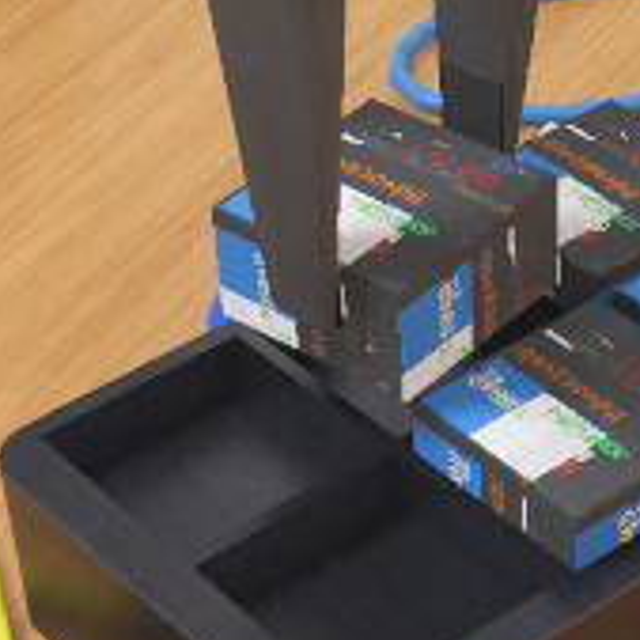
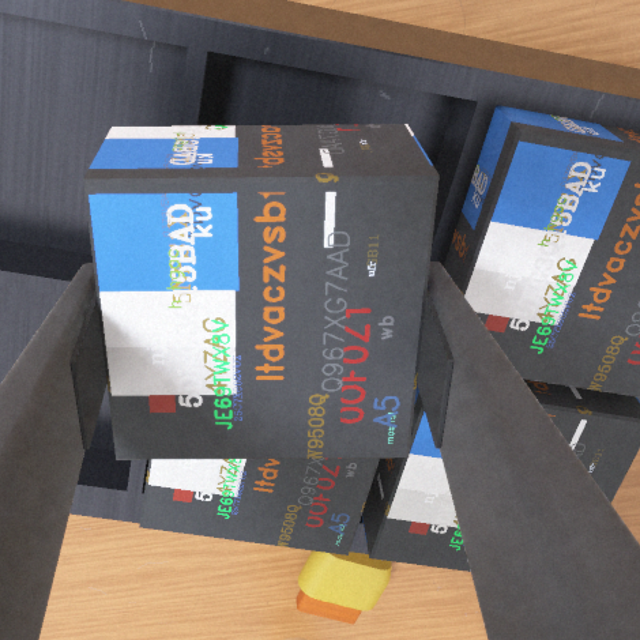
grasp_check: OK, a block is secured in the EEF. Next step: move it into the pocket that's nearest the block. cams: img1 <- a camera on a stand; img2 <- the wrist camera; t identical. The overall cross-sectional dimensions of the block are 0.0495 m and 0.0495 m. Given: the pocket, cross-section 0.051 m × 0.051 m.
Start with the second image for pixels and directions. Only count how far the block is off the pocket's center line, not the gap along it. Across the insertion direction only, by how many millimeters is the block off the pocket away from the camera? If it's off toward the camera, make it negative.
+3 mm

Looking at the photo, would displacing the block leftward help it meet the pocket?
No

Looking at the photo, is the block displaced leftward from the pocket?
Yes

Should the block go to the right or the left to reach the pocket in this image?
The right

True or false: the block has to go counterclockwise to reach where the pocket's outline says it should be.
False.

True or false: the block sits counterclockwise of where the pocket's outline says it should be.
True.
